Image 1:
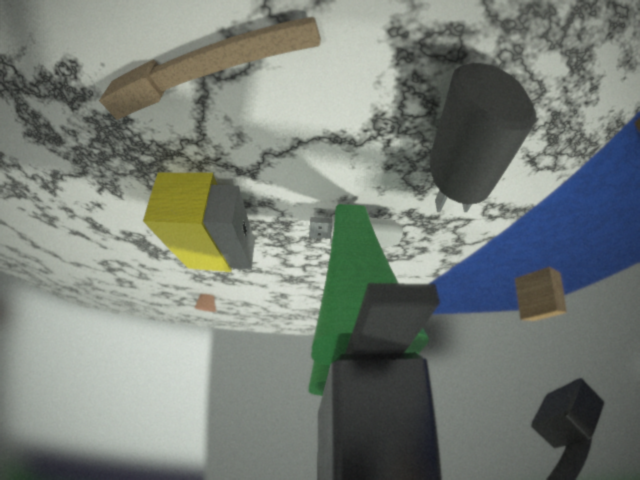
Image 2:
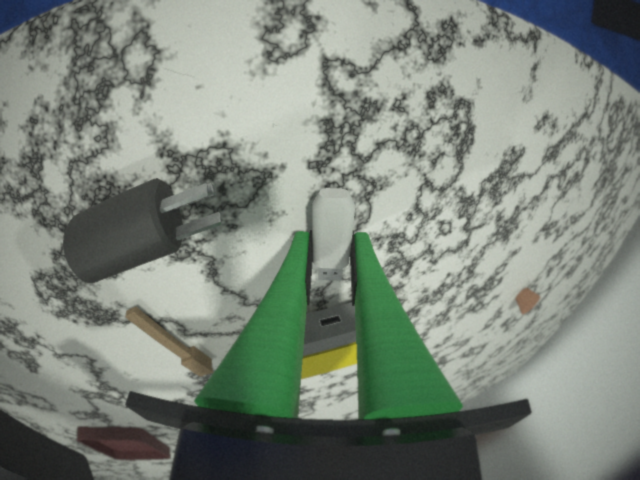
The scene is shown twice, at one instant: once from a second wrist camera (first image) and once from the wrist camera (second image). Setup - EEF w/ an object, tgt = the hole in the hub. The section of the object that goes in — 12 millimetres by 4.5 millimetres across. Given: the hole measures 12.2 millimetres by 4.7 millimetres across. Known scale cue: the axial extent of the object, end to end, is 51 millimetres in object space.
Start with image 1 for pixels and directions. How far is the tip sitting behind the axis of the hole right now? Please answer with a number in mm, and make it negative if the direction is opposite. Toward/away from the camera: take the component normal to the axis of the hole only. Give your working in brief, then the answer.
Image 1: tip at x=309, y=227, hole at x=244, y=229
Image 2: tip at x=330, y=277, hole at x=330, y=320
Let g be the gap along the axis, d the offset away from image 1's camera, and s the offset downward in image 1
s ≈ -3.0 mm
In image 1 it looks 35.2 mm out along the axis: 0.98 g + 0.19 d = 35.2
In image 2 it looks -1.6 mm across the axis (right is positive): 0.68 d + 0.73 s = -1.6
Solving: g = 35.8 mm, d = 0.9 mm
Final answer: 0.9

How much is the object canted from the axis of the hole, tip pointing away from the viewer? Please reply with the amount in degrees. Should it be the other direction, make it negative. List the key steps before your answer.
If it were straight, the object would be seen about 91° from end-on
It's seen about 90° from end-on
Its back end leans 91 - 90 = 1° toward the viewer, so its tip points away from the viewer
Final answer: 1

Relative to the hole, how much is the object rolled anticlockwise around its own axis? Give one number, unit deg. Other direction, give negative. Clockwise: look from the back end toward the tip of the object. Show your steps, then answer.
Across its tip, its midline runs from x=308, y=234 to x=310, y=219
Matched to the hole, that would run from x=309, y=231 to x=310, y=222
So it's rolled about 19° clockwise
Final answer: -19

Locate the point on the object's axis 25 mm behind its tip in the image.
x=354, y=230

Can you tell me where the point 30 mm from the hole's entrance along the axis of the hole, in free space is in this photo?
x=298, y=232

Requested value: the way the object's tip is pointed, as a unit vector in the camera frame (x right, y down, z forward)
[-1.00, -0.08, -0.04]

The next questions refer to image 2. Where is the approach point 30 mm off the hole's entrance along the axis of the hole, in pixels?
x=332, y=288

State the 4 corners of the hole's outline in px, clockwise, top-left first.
x=319, y=320, x=338, y=315, x=341, y=321, x=321, y=326

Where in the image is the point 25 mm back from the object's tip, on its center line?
x=331, y=241

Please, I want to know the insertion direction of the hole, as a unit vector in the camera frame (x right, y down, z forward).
[-0.01, 0.76, 0.65]

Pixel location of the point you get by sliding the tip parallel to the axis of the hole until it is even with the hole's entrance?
x=327, y=317

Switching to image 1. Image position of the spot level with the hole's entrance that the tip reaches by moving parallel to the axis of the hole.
x=245, y=223

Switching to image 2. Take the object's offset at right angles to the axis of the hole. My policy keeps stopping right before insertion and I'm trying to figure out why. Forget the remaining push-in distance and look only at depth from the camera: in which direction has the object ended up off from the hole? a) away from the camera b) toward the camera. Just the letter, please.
a

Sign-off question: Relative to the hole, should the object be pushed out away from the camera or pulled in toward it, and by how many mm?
In toward the camera, 2.7 mm

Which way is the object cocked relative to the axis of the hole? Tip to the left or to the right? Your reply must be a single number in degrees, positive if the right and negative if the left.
0
